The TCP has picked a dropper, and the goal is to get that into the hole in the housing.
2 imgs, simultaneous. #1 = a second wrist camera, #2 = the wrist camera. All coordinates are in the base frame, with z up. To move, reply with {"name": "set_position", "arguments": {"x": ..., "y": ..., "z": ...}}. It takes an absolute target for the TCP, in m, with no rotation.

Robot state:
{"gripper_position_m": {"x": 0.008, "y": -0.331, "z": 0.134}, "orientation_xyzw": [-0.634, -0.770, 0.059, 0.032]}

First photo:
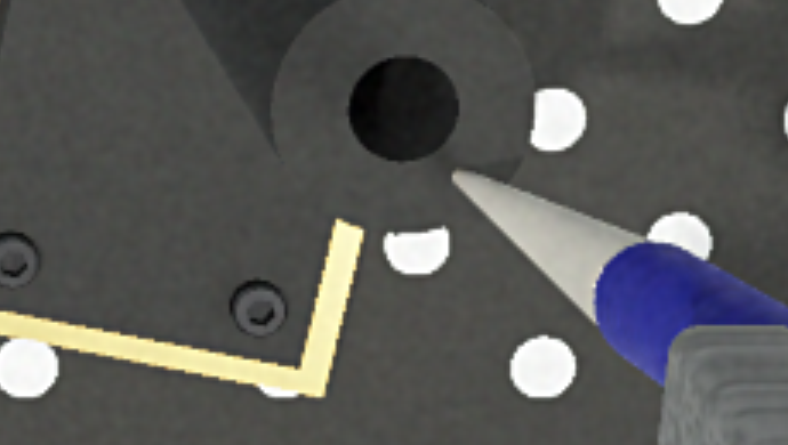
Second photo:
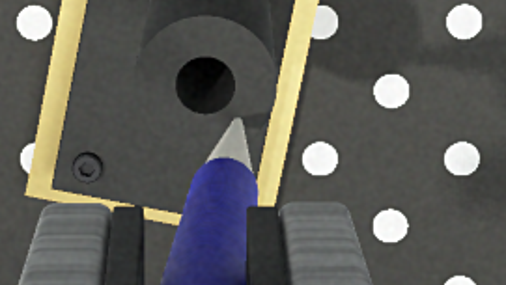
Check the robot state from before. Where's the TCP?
{"x": 0.008, "y": -0.331, "z": 0.134}
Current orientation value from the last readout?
[-0.634, -0.770, 0.059, 0.032]
